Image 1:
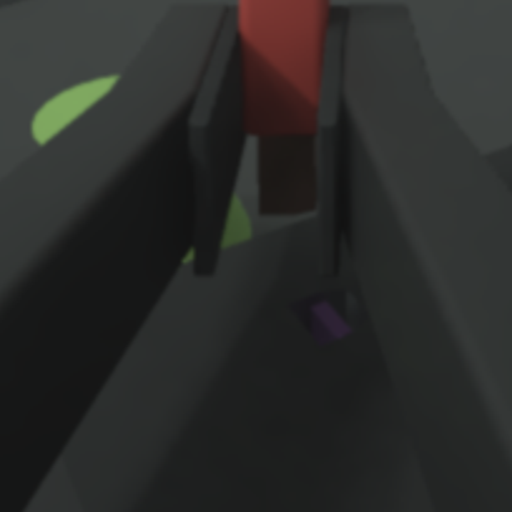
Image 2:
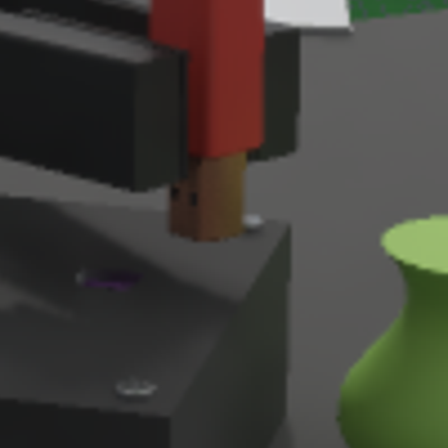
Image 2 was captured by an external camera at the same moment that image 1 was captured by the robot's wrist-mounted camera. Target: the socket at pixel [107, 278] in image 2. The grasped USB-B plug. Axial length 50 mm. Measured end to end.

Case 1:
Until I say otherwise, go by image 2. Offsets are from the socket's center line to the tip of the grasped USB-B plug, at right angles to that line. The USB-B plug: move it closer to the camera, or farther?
Farther
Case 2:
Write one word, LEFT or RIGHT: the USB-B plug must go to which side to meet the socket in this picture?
LEFT
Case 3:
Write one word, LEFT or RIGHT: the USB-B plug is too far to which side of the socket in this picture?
RIGHT
